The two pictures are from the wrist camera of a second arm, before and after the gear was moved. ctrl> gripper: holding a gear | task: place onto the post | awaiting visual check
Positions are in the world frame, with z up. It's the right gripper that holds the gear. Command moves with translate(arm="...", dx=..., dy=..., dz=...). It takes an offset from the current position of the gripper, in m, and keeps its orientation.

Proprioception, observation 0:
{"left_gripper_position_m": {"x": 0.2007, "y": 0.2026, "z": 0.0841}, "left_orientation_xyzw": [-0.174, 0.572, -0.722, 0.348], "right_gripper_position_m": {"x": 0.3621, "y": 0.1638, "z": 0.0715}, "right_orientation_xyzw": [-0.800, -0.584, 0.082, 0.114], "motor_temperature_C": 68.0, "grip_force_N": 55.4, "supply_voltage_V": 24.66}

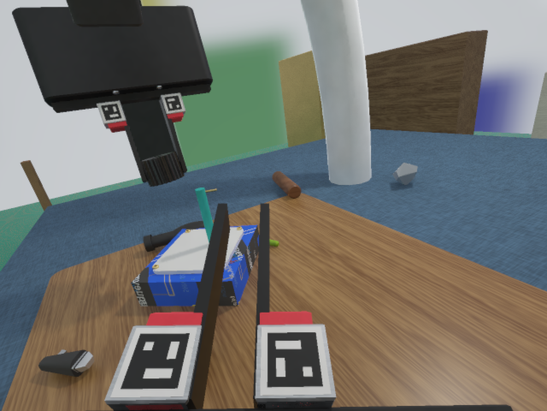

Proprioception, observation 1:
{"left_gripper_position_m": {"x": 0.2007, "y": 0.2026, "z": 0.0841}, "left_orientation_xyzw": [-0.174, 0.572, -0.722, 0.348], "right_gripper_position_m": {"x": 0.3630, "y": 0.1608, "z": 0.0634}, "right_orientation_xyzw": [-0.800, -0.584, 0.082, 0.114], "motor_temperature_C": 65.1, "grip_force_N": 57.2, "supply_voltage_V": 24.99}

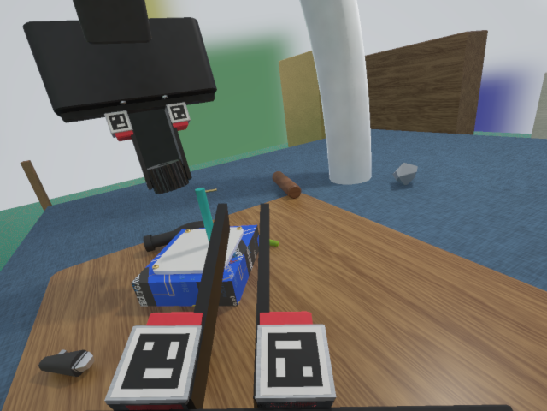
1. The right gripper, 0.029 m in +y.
translate(arm="right", dx=0.0000, dy=0.0290, dz=0.0000)
